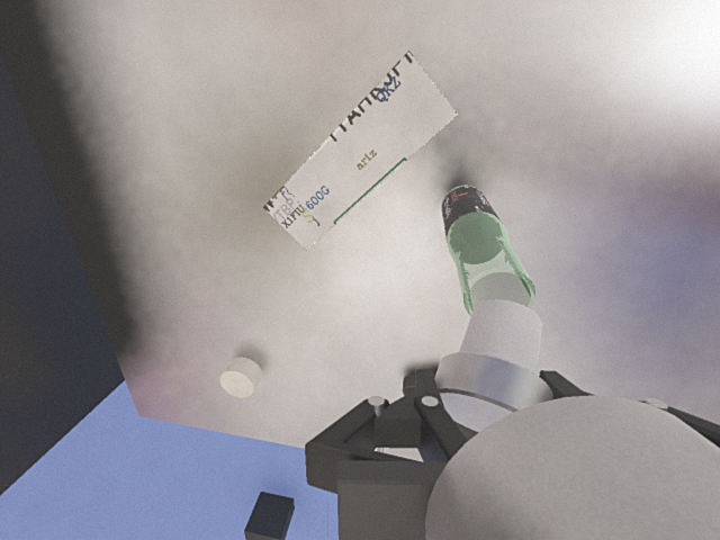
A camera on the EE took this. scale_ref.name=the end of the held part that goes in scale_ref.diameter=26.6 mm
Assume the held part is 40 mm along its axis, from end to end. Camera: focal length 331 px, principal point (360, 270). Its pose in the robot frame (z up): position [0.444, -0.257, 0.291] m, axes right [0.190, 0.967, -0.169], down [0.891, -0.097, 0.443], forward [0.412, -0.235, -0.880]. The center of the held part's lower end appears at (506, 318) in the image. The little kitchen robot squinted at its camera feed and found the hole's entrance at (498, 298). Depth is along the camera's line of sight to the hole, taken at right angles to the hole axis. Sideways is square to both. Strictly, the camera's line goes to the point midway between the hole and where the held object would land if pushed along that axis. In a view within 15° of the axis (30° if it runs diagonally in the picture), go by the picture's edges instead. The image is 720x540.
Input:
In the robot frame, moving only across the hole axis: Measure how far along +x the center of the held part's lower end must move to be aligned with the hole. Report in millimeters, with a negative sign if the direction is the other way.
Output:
+5

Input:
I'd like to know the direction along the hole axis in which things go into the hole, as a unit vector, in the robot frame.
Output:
[0.00, 0.00, -1.00]

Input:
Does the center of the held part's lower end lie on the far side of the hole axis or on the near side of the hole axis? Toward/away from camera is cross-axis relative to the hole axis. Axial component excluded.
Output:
near side

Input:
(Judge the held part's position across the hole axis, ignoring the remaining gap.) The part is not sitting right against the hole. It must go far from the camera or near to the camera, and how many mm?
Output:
Far from the camera, by 5 mm.

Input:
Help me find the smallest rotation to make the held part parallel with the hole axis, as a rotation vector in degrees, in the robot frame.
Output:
[-21, -23, 0]

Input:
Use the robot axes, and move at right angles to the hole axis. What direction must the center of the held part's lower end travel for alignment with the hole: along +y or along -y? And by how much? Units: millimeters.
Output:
+y, 2 mm

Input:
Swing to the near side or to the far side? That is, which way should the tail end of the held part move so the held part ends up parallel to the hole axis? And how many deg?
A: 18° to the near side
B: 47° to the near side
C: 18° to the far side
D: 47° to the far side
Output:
A

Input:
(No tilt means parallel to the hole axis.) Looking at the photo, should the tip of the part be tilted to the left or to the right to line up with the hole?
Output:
To the left.

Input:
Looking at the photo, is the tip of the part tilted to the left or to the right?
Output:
To the right.

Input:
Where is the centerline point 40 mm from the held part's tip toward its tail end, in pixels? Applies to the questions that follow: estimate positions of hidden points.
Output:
(483, 419)

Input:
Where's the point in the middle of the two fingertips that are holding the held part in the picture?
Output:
(484, 382)

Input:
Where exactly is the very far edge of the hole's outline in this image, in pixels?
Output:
(507, 321)

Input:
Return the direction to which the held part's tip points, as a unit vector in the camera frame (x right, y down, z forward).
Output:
[0.41, -0.75, 0.51]

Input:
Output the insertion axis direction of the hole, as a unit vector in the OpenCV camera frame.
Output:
[0.17, -0.44, 0.88]

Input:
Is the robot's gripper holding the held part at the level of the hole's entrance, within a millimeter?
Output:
no

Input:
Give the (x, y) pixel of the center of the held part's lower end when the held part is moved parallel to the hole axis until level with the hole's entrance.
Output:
(494, 289)

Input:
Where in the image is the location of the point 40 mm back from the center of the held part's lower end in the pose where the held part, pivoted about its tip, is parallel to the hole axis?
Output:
(536, 398)
